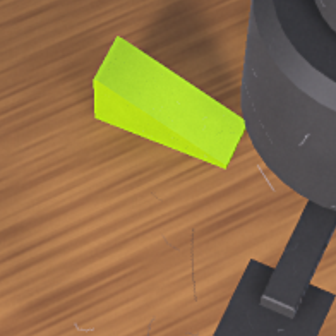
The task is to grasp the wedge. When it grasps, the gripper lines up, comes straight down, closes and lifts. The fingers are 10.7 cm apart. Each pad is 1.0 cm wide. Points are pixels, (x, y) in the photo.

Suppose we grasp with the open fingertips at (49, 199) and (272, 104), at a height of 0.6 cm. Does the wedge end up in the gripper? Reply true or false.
false
